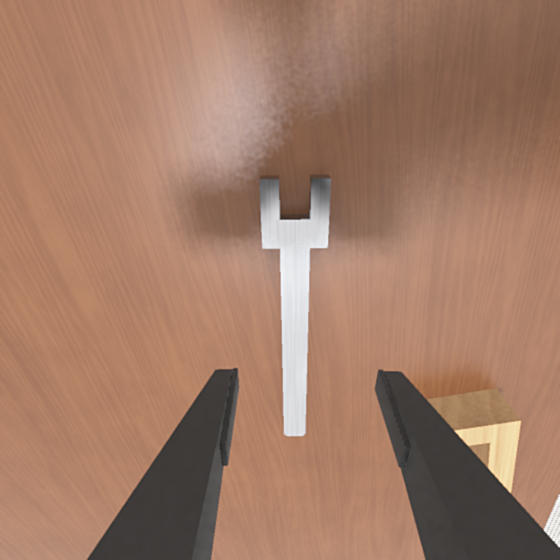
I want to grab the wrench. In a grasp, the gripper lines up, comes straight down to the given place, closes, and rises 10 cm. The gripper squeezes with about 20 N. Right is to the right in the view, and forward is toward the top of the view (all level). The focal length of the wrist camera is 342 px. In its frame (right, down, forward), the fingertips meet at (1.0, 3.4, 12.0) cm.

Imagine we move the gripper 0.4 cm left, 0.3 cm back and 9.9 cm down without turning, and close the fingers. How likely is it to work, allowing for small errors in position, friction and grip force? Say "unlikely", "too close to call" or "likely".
likely

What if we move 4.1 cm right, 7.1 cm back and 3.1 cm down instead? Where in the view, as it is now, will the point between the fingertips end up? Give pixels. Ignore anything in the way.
(375, 435)

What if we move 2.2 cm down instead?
(303, 338)
